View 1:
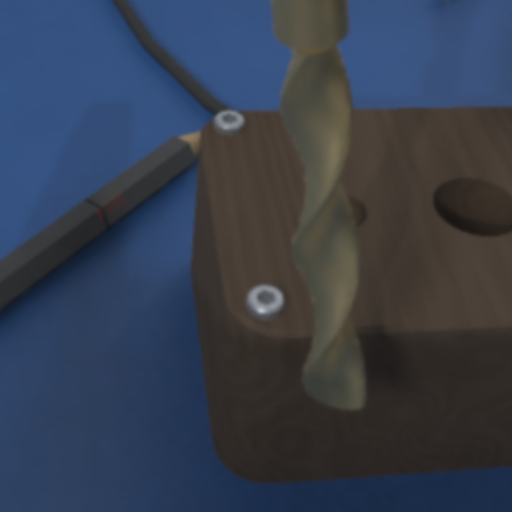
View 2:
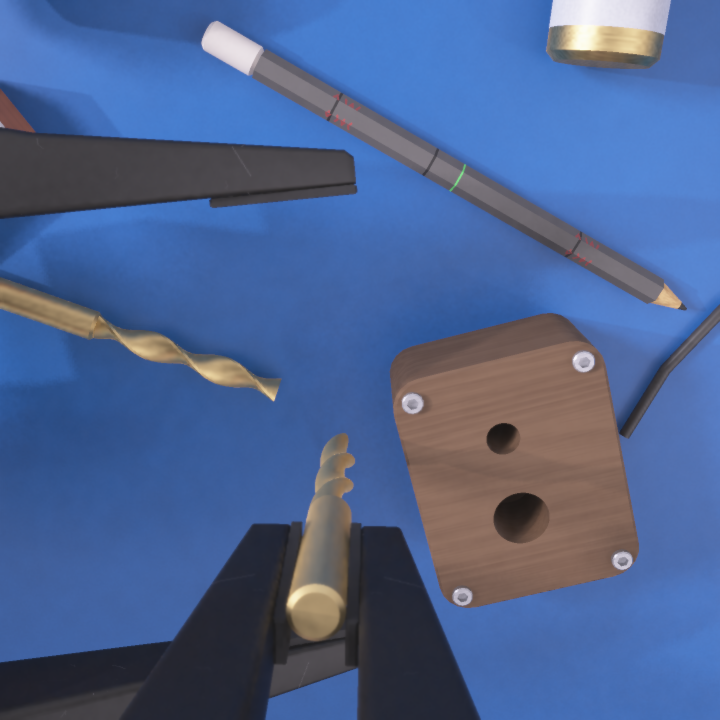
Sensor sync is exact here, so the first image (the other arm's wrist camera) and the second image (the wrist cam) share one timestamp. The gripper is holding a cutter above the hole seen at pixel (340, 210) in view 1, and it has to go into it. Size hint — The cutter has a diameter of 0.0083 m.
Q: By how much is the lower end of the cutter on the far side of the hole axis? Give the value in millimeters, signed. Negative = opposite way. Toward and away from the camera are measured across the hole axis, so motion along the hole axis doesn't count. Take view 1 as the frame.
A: -41.9
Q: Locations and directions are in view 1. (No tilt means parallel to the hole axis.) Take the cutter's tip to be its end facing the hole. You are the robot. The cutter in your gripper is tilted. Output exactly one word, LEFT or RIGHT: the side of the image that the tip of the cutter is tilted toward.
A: RIGHT
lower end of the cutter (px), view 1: (334, 395)
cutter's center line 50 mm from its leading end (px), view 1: (313, 63)
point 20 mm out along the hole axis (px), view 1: (355, 109)
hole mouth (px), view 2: (503, 438)
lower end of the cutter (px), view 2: (339, 447)
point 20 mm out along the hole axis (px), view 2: (516, 470)
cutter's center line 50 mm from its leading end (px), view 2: (330, 509)
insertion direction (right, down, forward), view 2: [0.00, -0.29, 0.96]
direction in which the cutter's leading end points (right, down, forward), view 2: [0.01, -0.13, 0.99]
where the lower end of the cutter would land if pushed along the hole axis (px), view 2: (340, 441)
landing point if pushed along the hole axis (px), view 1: (331, 420)
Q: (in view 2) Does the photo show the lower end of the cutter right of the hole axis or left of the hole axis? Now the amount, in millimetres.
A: left, 41.4 mm
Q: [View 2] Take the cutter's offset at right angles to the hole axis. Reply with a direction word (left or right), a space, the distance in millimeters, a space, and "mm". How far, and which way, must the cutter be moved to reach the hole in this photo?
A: right 41.4 mm
